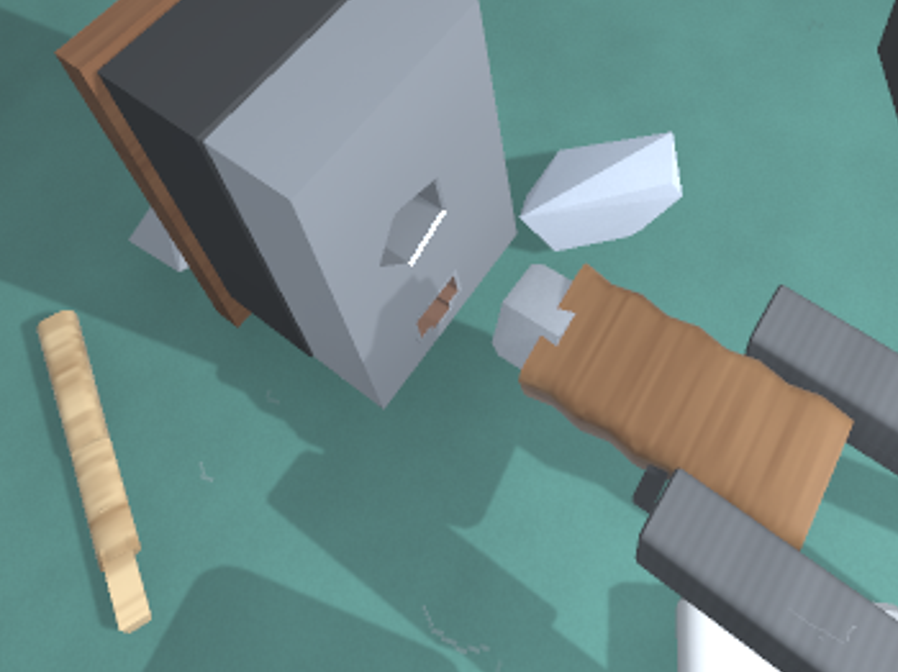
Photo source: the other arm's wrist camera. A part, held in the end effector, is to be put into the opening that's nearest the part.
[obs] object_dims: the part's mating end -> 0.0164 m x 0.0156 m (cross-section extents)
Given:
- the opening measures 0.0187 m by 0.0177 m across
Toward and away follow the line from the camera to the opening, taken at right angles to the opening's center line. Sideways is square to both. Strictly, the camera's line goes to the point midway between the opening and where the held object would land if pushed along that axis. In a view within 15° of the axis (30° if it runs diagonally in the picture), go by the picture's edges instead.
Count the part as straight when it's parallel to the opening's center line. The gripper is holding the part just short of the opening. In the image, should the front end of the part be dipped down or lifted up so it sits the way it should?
up

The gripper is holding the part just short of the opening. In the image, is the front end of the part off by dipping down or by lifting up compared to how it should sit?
down

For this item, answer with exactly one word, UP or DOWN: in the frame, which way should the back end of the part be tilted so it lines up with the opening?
DOWN

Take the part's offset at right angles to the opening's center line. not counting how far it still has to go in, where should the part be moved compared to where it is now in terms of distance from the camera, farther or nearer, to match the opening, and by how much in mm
farther, 5.0 mm

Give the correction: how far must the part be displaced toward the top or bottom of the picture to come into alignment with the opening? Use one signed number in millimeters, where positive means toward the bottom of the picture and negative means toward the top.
-1.5 mm

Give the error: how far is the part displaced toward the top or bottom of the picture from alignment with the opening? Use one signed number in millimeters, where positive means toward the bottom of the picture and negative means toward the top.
+1.5 mm

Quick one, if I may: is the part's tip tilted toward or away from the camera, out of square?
Toward
